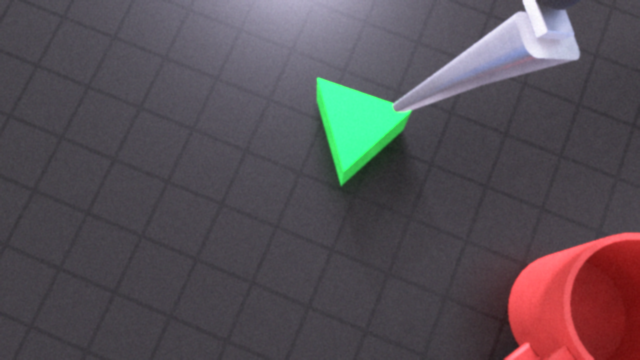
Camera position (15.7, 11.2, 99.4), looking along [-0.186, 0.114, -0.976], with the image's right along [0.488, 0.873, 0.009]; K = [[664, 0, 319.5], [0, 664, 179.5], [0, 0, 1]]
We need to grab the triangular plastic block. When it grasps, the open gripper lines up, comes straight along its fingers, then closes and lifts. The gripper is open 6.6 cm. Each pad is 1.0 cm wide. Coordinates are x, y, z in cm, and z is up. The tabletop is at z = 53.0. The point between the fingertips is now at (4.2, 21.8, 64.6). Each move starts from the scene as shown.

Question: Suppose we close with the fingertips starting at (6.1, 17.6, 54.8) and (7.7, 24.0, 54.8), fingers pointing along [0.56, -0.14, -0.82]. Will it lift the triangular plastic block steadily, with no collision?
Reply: Yes

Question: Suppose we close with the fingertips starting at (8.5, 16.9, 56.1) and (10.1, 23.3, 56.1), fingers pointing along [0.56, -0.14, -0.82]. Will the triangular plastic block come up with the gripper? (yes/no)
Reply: no

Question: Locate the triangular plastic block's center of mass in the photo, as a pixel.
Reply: (355, 129)
